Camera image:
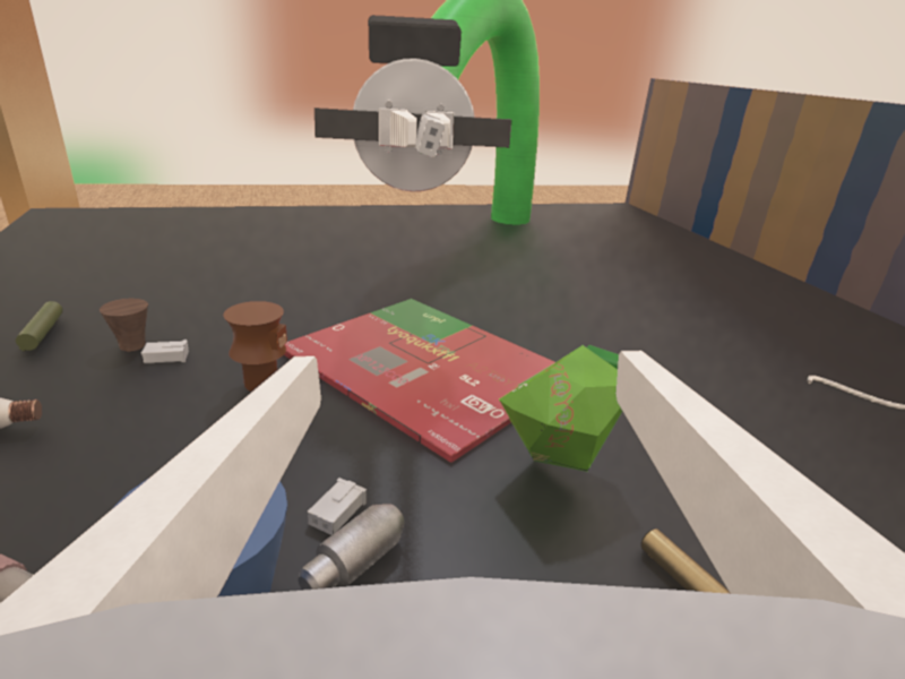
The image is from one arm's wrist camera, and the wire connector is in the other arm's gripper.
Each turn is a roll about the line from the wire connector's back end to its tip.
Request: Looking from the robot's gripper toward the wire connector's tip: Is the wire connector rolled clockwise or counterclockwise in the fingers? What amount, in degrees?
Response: counterclockwise, 15°
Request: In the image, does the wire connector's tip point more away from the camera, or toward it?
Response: toward
